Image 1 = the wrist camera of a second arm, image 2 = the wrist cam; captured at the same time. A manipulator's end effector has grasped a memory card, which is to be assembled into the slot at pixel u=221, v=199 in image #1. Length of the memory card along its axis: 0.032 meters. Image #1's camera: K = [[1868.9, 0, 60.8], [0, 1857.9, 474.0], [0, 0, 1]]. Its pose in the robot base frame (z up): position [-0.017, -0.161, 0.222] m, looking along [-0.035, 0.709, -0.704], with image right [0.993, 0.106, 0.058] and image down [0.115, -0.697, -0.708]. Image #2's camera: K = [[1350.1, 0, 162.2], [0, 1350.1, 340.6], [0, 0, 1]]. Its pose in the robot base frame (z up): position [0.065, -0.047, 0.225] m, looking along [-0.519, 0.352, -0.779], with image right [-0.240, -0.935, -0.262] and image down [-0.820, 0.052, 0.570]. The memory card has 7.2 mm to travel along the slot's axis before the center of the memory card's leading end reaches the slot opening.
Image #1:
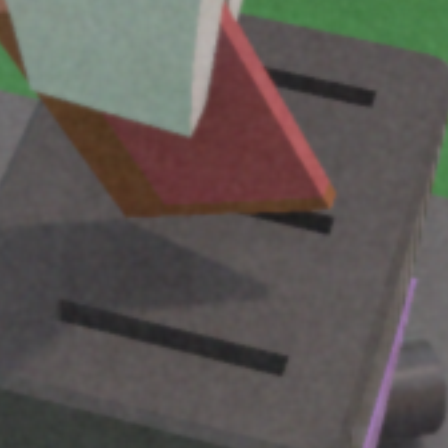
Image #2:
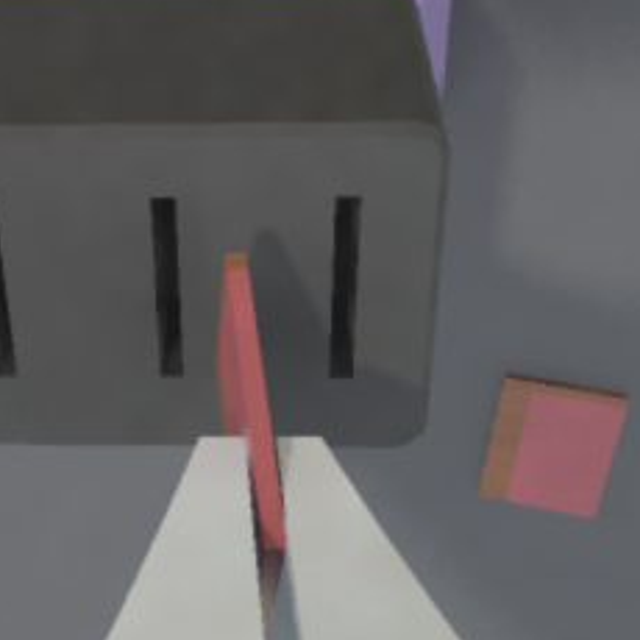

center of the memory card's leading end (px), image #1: [228, 207]
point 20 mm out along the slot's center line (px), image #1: [234, 63]
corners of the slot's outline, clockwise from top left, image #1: [117, 165], [335, 216], [329, 235], [109, 183]
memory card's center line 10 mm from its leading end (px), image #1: [188, 145]
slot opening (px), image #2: [167, 291]
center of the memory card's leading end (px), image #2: [229, 310]
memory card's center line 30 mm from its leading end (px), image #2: [264, 573]
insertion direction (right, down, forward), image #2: [0.06, -0.58, 0.81]
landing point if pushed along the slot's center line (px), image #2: [230, 274]
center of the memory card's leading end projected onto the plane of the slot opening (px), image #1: [223, 252]

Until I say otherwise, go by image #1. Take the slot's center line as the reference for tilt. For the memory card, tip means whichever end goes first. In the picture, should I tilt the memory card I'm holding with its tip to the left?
Yes

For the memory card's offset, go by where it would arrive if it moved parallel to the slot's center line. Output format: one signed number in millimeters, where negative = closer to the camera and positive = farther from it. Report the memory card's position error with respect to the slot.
-8

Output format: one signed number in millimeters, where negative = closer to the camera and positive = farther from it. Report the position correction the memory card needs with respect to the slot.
8

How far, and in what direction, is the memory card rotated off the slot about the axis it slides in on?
2 degrees clockwise

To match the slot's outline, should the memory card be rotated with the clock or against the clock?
against

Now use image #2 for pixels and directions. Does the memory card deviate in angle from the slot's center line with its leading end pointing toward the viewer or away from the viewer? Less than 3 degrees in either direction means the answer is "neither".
toward

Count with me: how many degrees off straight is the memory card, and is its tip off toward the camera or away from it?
26 degrees, toward the camera.

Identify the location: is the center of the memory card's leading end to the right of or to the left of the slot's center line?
right

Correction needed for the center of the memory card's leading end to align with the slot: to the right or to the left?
left

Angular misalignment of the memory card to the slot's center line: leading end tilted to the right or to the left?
left

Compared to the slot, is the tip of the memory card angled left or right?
Left.
